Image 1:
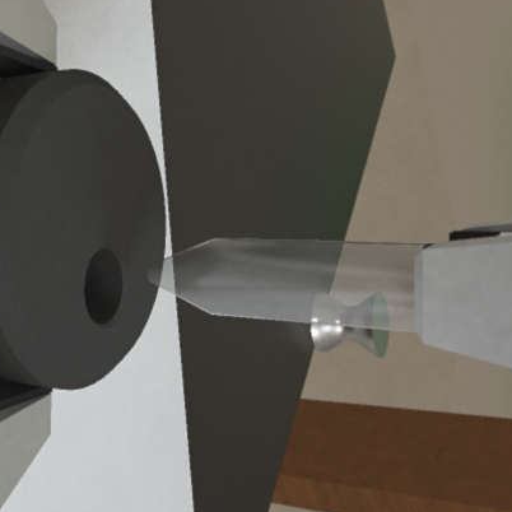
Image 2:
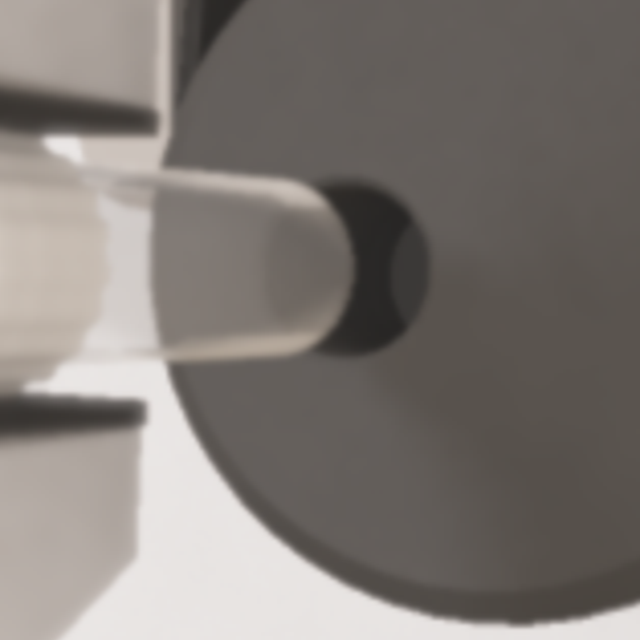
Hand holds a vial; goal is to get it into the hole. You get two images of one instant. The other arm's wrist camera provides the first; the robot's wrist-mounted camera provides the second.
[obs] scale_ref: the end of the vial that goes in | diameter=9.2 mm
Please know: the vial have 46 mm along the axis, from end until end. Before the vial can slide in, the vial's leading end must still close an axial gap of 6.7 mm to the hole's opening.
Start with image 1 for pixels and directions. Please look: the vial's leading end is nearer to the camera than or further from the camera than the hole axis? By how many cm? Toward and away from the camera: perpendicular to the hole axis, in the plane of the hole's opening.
nearer, 0.04 cm
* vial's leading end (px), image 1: [151, 272]
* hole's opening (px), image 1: [106, 286]
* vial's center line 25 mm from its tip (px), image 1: [367, 284]
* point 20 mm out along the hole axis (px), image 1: [256, 296]
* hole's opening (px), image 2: [342, 270]
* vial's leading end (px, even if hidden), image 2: [332, 269]
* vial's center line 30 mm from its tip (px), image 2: [66, 263]
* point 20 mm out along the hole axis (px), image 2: [188, 264]
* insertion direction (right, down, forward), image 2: [0.56, 0.00, 0.83]
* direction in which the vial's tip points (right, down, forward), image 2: [0.56, -0.01, 0.83]
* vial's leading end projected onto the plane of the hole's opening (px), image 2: [378, 271]
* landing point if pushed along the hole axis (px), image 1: [105, 270]
